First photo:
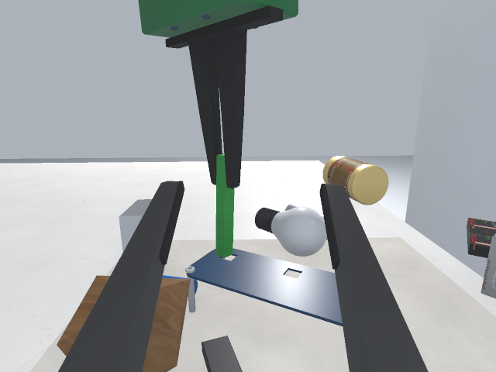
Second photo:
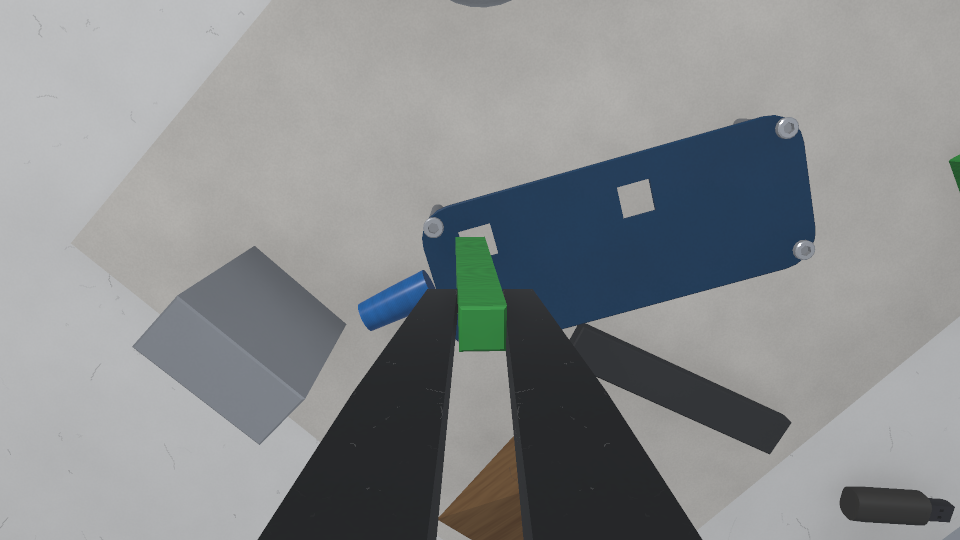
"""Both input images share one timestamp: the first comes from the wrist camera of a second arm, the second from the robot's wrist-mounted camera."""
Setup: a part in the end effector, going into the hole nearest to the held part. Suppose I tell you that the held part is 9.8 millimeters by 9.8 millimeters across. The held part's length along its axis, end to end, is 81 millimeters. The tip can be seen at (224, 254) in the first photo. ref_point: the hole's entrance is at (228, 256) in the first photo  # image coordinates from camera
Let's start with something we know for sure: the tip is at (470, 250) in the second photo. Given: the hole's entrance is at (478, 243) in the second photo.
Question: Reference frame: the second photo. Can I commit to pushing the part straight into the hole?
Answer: Not yet. Twist the part 16 degrees counterclockwise, as seen from its rear end. Shift the part 3 mm right and 2 mm toward the top of the picture. Then push it straight in.
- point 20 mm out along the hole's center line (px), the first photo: (228, 233)
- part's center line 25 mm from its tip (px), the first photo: (224, 225)
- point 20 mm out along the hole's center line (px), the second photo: (479, 257)
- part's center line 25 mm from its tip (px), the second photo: (472, 267)
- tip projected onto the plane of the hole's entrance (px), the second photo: (470, 250)
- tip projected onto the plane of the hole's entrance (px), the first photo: (224, 256)
